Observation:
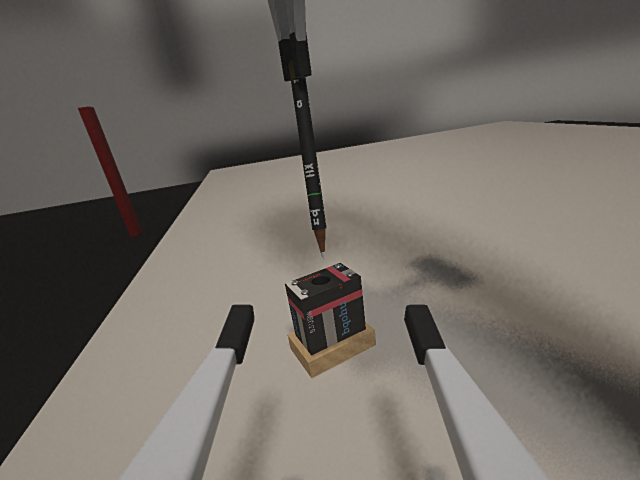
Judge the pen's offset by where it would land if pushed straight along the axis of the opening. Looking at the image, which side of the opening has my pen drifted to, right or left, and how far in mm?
Right, 4 mm
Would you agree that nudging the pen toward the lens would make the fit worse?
No
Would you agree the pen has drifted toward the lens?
No
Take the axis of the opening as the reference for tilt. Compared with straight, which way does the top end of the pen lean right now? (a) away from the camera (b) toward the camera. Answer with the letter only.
a
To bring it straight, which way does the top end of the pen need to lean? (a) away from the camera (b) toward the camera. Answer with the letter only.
b
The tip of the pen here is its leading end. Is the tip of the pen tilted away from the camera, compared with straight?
No
